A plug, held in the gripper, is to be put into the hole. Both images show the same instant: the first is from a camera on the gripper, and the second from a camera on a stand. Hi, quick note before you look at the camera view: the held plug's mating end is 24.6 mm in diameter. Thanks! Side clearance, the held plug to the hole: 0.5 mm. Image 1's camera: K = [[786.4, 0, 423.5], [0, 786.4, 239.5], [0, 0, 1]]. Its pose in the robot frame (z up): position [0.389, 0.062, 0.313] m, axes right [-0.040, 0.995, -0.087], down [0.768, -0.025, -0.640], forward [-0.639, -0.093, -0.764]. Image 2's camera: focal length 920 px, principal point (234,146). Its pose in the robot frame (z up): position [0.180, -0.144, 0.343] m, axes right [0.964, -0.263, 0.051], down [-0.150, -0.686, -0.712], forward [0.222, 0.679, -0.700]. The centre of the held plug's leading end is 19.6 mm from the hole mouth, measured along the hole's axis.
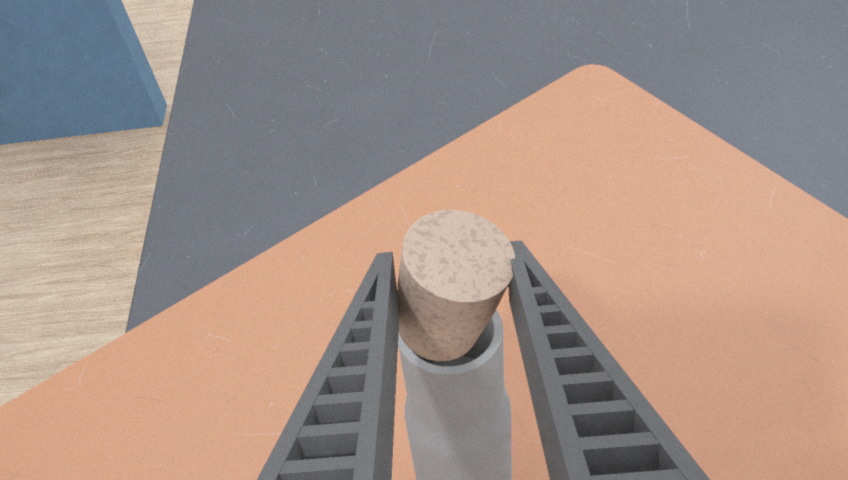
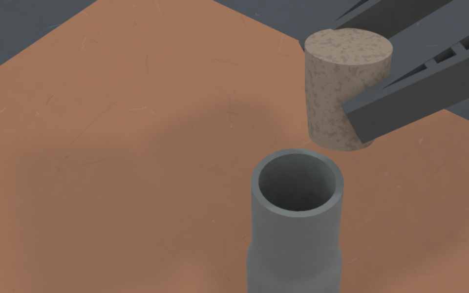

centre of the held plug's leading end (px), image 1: (437,325)
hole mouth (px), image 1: (449,329)
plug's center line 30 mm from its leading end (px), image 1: (458,255)
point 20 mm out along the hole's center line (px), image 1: (445,283)
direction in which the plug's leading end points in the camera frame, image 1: [-0.15, 0.61, 0.78]
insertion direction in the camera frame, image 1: [0.08, 0.70, 0.71]
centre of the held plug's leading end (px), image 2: (341,134)
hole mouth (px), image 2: (297,181)
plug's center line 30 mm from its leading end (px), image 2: (348,47)
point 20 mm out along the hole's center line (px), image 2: (298,138)
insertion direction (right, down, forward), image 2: [0.02, 0.70, 0.71]
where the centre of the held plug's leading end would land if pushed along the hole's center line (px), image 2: (338,176)
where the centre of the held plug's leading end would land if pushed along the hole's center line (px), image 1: (442,369)
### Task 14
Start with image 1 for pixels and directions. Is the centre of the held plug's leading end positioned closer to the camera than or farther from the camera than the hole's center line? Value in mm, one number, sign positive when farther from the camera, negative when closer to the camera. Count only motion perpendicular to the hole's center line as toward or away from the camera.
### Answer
-13.3
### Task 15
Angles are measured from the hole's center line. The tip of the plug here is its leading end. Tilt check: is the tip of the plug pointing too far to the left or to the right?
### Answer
left
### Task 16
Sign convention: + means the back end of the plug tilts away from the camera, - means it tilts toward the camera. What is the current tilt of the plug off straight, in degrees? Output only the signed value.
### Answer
-7
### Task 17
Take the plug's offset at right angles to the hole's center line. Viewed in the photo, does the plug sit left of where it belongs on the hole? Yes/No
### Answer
Yes
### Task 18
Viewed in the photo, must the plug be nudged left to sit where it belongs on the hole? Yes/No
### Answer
No
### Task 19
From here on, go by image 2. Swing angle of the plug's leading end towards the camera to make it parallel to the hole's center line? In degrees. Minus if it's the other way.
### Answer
-15
